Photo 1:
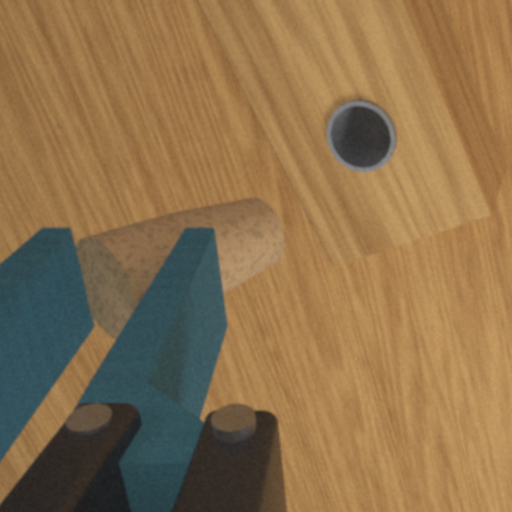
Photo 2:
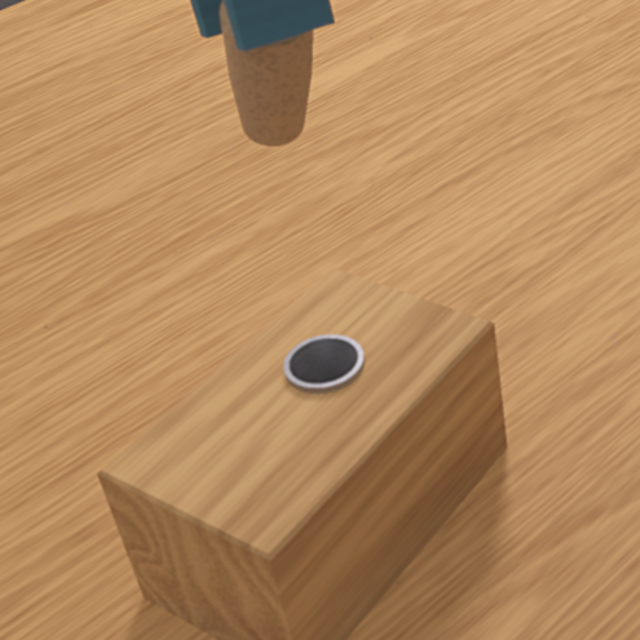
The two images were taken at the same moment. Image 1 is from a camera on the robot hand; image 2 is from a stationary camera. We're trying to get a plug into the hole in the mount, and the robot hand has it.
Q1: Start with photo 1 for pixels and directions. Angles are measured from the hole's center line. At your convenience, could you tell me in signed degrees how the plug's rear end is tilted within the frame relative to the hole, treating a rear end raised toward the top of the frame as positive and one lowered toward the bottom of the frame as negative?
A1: +2°
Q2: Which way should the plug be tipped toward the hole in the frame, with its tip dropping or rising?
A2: rising
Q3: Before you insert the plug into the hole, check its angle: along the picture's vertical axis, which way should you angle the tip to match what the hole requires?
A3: Up
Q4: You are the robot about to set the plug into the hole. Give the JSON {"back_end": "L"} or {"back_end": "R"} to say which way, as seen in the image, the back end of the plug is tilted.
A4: {"back_end": "L"}
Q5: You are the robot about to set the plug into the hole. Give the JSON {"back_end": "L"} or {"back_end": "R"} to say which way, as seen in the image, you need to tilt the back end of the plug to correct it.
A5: {"back_end": "R"}
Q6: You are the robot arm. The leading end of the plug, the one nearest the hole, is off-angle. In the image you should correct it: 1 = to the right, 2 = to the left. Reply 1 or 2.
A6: 2
